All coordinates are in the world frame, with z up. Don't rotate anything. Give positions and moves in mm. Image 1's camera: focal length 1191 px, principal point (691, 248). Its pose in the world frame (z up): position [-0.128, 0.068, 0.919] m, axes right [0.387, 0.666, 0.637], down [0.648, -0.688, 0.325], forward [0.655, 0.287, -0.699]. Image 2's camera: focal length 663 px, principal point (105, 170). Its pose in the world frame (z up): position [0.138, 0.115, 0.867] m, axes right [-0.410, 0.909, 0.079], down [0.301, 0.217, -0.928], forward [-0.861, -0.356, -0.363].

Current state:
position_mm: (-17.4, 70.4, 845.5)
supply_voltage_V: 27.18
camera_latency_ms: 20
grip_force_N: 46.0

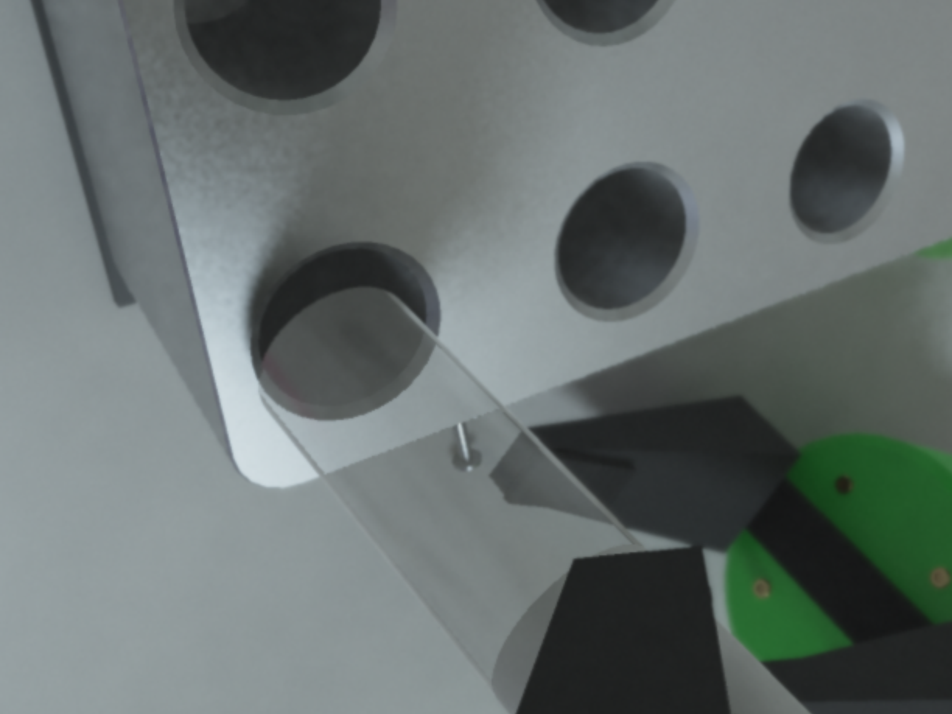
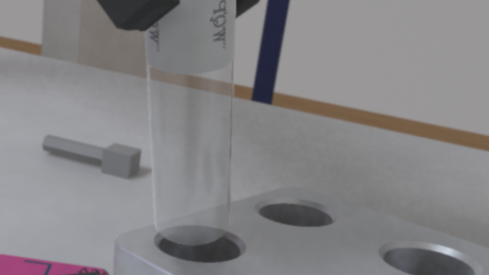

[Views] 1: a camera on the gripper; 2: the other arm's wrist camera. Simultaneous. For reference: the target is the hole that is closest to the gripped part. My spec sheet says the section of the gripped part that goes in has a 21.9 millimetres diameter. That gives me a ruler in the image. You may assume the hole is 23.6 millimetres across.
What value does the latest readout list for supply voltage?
27.18 V
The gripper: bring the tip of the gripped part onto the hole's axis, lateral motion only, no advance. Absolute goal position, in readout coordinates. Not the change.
(-15.4, 73.6, 845.8)
